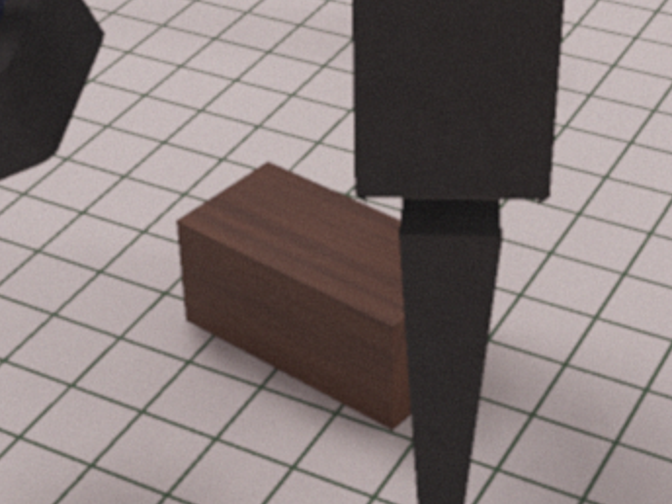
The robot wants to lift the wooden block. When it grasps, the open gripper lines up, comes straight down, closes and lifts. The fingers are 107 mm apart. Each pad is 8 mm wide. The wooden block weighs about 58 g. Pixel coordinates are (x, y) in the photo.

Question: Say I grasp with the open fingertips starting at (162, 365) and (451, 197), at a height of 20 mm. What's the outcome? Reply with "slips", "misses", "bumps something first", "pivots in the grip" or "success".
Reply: success
